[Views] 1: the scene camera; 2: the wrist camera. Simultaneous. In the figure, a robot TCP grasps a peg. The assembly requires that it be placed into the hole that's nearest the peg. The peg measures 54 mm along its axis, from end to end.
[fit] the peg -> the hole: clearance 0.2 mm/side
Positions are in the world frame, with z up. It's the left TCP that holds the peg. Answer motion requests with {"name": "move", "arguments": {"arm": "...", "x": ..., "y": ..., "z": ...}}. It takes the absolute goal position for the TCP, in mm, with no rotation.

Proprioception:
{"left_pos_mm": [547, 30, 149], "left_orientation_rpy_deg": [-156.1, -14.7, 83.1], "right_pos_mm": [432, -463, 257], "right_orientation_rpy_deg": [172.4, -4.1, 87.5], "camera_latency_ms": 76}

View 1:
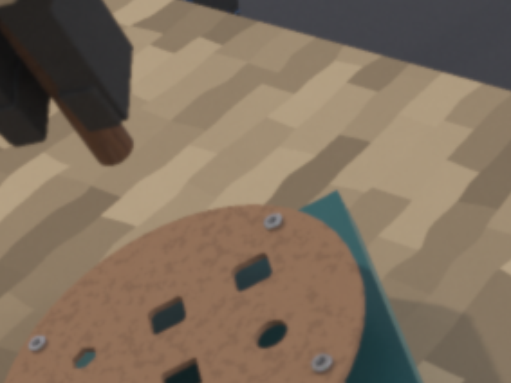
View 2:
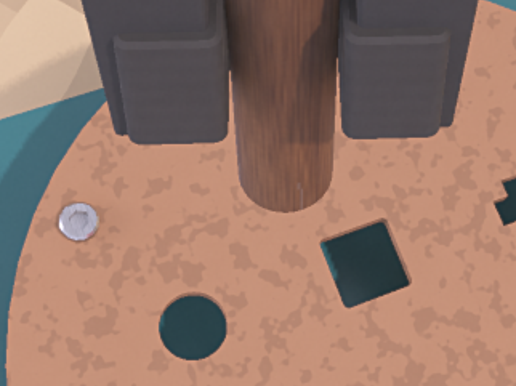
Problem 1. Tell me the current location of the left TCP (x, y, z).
[547, 30, 149]
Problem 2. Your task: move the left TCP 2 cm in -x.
{"name": "move", "arguments": {"arm": "left", "x": 527, "y": 30, "z": 149}}
